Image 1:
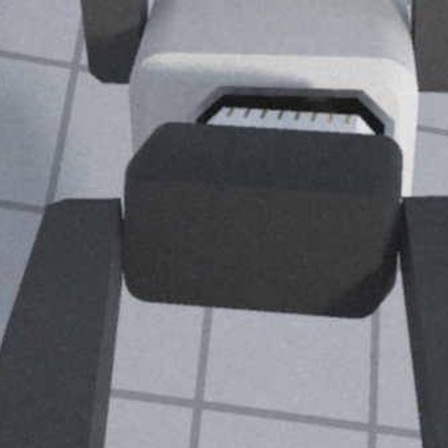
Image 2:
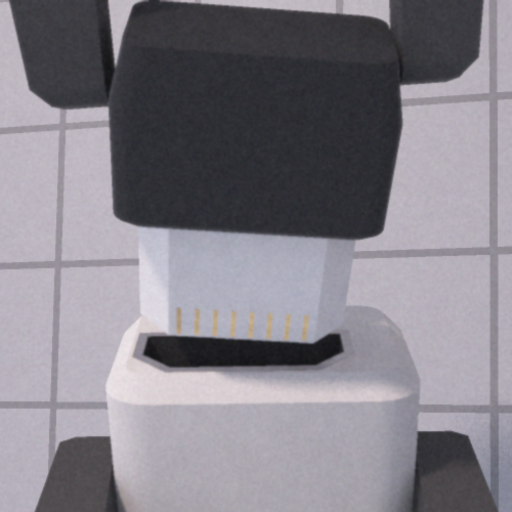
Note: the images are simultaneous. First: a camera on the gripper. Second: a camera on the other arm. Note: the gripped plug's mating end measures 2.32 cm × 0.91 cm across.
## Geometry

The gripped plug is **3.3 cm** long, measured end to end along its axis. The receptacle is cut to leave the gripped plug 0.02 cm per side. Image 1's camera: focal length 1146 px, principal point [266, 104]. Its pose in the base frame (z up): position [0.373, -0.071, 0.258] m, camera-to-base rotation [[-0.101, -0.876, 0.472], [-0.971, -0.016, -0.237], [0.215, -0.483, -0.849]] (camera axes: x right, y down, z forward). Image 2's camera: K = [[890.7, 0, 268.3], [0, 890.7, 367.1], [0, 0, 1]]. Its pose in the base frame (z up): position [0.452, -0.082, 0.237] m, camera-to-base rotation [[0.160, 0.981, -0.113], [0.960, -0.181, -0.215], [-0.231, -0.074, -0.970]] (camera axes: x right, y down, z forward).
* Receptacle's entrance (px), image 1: [290, 128]
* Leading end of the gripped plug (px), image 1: [289, 147]
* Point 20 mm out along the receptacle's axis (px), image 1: [284, 224]
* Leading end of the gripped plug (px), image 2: [242, 316]
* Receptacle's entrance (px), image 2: [243, 350]
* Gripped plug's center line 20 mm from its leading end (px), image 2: [252, 157]
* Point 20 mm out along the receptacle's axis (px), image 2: [239, 180]
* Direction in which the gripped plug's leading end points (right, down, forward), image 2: [-0.07, 0.76, 0.64]
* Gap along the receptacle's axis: 4.3 mm
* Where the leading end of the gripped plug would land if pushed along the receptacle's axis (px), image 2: [242, 350]
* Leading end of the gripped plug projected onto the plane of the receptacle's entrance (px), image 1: [290, 128]

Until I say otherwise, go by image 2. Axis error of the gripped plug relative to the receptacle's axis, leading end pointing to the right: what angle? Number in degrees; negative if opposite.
-4.3

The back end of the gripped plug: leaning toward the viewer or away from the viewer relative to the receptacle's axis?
Toward

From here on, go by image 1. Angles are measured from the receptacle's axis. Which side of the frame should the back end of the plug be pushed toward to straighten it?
Right

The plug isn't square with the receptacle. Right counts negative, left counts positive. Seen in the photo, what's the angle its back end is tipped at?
5.2°
